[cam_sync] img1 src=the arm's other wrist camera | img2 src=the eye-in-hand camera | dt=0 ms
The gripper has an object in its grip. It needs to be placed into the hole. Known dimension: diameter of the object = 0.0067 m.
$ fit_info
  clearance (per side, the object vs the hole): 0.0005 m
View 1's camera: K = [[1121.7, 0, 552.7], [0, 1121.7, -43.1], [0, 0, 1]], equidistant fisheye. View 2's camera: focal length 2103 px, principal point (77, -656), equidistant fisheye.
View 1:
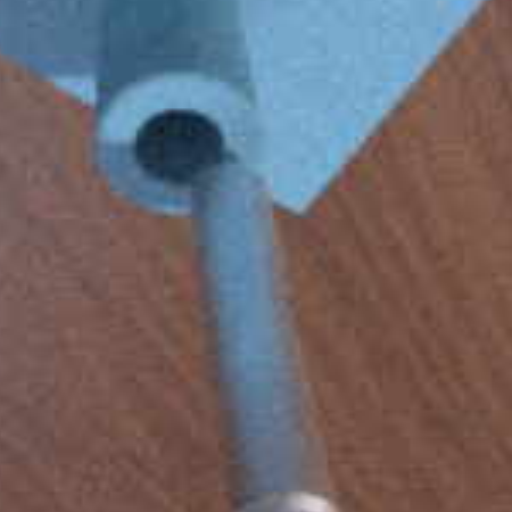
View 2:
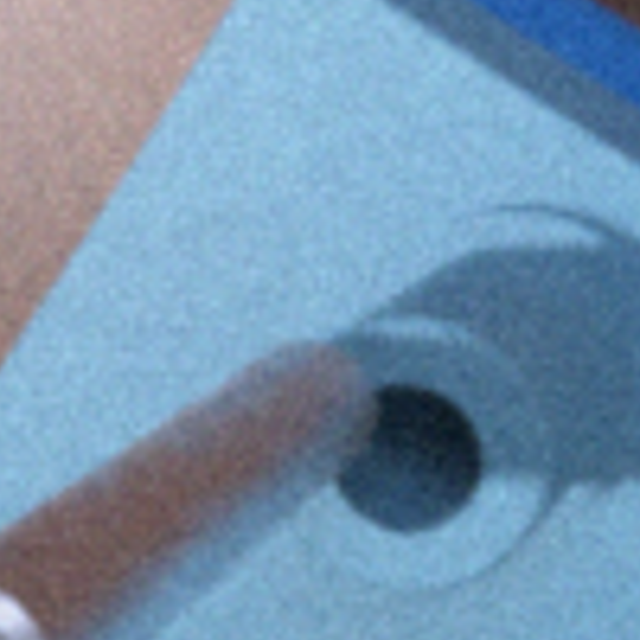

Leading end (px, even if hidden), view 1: (228, 191)
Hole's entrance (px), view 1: (179, 147)
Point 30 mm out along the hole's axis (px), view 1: (210, 422)
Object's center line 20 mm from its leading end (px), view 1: (253, 355)
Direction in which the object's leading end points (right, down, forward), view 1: [-0.32, -0.40, 0.86]
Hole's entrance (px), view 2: (405, 459)
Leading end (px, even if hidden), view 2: (313, 402)
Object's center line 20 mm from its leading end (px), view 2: (147, 532)
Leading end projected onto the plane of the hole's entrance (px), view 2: (326, 393)
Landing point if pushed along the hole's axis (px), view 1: (226, 177)
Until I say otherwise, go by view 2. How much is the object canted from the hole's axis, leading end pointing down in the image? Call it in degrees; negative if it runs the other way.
-2
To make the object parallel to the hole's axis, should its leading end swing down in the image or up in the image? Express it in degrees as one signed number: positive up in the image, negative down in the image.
-2
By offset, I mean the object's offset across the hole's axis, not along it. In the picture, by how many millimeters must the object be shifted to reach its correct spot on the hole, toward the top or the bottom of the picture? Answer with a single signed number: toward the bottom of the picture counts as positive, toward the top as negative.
+3 mm
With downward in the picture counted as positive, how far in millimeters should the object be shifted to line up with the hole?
+3 mm
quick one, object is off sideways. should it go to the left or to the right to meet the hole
to the right
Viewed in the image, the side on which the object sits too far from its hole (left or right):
Left
